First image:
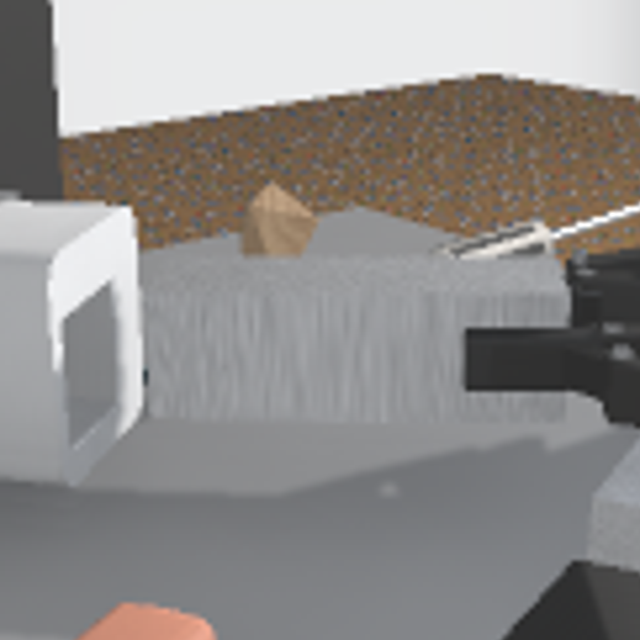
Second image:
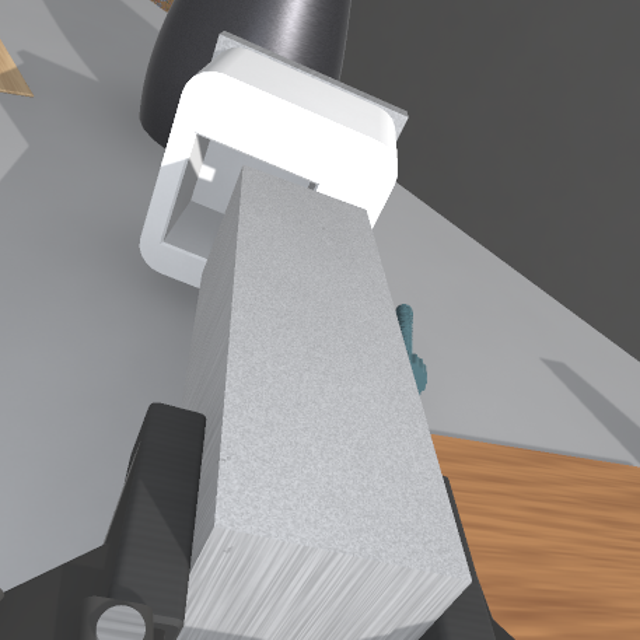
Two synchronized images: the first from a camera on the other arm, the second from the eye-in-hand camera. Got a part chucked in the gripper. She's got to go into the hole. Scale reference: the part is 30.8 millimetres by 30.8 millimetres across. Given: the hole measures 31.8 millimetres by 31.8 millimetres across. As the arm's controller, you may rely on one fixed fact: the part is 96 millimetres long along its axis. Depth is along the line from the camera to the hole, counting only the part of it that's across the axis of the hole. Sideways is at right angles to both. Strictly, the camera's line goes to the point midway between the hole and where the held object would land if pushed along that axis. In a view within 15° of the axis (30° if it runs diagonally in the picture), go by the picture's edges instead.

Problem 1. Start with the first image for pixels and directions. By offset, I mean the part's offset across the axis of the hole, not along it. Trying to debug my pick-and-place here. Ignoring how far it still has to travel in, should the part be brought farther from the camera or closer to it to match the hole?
Closer
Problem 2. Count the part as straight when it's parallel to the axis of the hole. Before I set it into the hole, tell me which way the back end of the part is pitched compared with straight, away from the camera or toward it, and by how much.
Away from the camera by 9°
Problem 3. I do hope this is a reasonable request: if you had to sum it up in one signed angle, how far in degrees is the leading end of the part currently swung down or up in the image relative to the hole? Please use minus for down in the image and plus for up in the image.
-3°
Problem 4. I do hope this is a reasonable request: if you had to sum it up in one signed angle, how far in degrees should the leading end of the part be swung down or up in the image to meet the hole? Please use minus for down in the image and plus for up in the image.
+3°
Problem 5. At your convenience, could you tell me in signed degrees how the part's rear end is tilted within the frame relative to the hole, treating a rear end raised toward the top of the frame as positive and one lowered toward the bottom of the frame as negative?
+3°
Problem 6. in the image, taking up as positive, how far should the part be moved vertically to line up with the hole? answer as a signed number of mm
-8.1 mm
